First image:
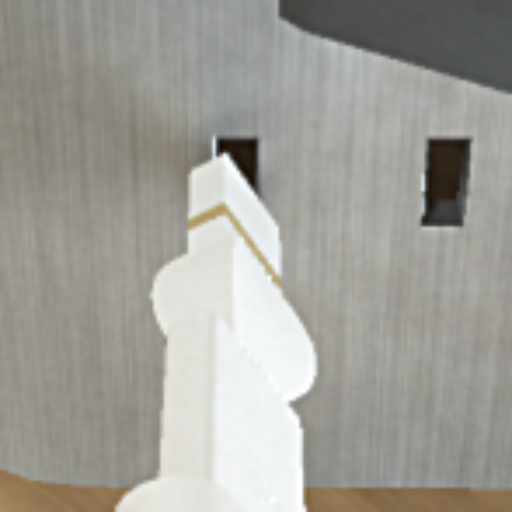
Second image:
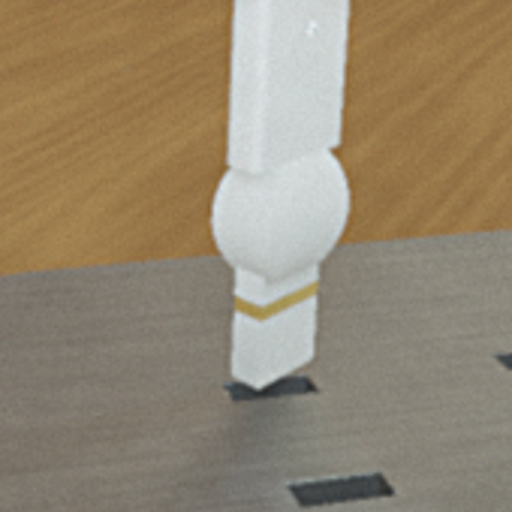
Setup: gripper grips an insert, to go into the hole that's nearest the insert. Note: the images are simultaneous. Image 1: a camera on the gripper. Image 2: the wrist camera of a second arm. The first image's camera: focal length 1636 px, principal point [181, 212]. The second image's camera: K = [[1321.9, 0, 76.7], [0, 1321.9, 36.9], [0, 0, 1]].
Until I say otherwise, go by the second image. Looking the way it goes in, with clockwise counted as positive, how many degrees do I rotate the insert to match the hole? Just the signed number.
+31
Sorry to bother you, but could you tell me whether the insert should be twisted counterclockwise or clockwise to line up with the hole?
Clockwise
